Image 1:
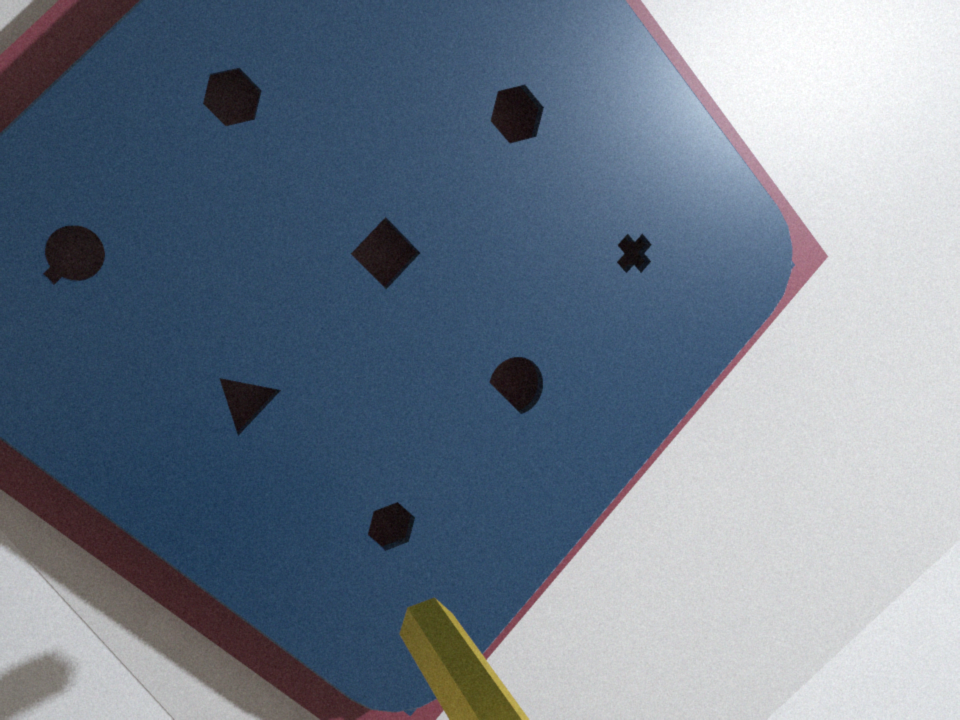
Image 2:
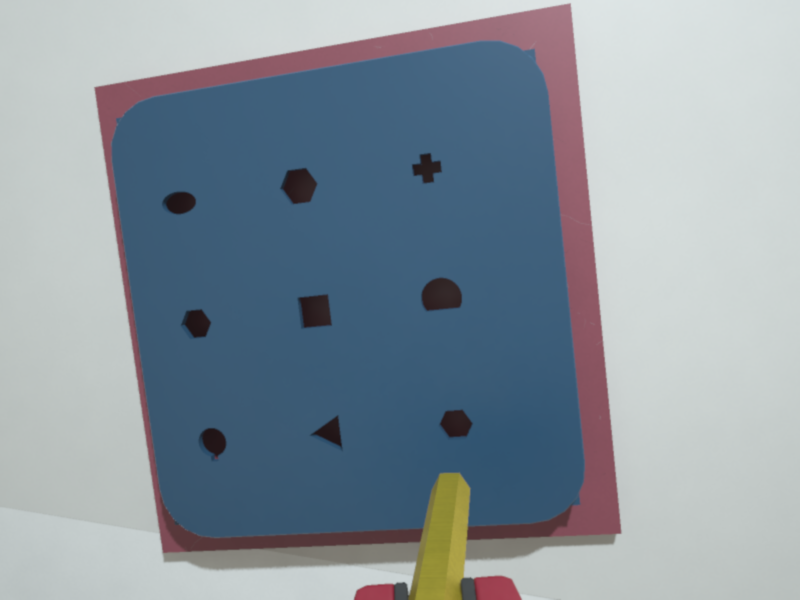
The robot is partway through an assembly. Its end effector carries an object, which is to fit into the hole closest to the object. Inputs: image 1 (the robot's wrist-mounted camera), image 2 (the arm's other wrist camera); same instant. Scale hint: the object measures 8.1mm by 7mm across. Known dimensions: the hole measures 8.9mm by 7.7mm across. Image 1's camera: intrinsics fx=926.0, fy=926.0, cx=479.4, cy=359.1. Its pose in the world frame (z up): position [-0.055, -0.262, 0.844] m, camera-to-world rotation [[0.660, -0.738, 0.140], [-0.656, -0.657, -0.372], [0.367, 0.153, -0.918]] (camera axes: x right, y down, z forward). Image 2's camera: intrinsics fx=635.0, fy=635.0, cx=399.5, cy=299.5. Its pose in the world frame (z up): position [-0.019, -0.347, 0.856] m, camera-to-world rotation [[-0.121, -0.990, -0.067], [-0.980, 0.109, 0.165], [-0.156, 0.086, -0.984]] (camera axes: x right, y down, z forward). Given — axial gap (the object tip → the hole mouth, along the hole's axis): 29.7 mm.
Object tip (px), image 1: (426,623)
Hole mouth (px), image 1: (391,526)
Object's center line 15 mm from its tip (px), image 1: (461,677)
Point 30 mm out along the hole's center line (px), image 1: (450,593)
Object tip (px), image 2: (450,489)
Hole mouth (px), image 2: (455,424)
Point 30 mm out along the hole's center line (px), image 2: (445,464)
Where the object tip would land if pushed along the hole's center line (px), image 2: (459,445)
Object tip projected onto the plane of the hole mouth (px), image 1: (372,552)
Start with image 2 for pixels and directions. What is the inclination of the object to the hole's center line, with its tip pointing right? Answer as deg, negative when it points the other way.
-1.4
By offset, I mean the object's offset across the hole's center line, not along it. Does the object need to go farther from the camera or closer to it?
Closer to the camera, by 5 mm.
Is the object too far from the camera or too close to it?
Too far from the camera, by 5 mm.
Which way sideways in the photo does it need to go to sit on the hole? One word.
left
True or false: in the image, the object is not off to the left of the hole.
True
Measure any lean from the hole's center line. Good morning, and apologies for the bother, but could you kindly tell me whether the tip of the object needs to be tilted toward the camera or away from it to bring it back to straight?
Away
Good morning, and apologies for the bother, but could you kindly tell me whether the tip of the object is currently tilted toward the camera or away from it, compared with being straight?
Toward
